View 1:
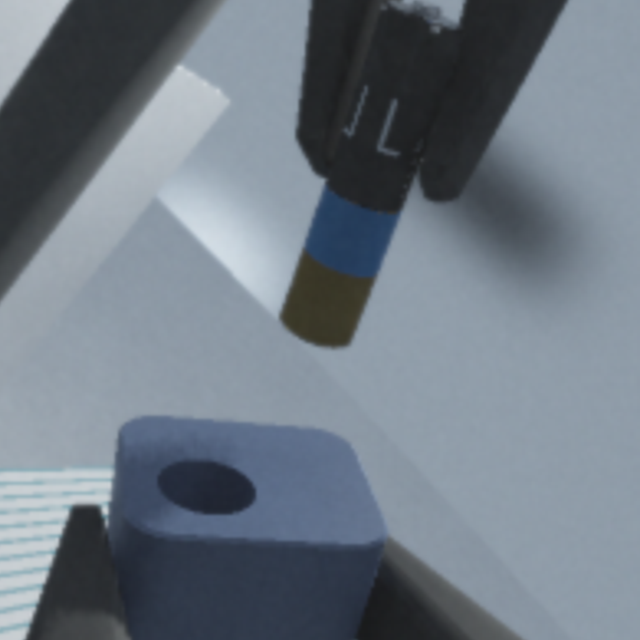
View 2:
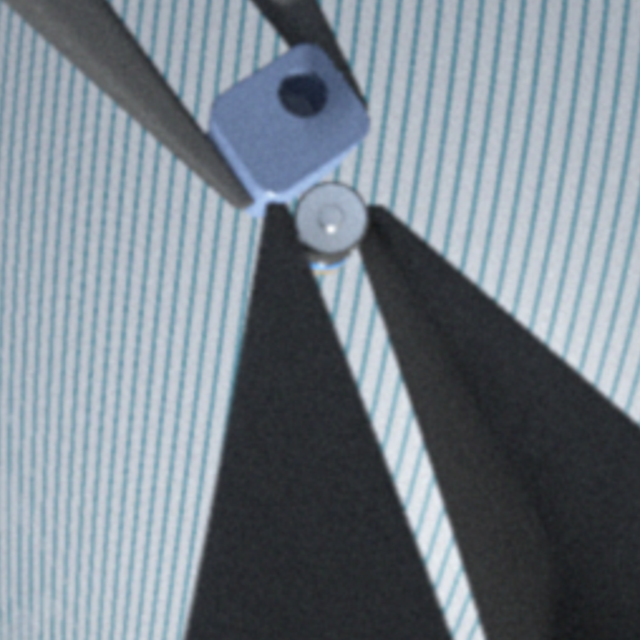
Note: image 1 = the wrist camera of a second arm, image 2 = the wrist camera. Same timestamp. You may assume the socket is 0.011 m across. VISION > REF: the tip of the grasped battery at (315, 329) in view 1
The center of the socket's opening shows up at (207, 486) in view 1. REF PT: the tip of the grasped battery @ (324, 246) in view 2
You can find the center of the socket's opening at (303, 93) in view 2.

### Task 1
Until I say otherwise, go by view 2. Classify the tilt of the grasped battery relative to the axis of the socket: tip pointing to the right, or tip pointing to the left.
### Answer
right
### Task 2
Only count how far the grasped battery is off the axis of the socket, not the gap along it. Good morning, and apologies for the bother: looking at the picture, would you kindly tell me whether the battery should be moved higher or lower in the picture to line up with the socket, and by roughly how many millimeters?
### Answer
Higher, by 33.2 mm
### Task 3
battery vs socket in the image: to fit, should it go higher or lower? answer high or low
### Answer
high
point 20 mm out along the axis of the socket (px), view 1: (236, 318)
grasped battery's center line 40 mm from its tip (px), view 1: (415, 44)
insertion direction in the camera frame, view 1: [-0.09, 0.91, 0.41]
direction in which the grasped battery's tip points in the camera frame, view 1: [-0.21, 0.84, 0.49]
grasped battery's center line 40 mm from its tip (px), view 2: (330, 221)
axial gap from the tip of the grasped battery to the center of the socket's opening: 0.73 cm
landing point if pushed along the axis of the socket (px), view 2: (317, 250)
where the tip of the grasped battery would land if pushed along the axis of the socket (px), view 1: (304, 378)
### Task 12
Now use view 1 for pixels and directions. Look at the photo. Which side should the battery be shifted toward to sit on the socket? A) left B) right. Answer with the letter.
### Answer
A
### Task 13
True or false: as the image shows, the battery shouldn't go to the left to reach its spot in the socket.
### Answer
False
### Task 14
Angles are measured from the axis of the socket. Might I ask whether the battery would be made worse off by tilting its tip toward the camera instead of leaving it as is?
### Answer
No
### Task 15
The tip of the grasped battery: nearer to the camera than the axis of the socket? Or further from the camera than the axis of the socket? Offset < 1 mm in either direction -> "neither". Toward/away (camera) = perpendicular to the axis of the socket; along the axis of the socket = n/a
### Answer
further
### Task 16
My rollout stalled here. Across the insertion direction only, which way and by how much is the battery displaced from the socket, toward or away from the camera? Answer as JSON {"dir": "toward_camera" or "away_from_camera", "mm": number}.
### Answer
{"dir": "away_from_camera", "mm": 32.1}
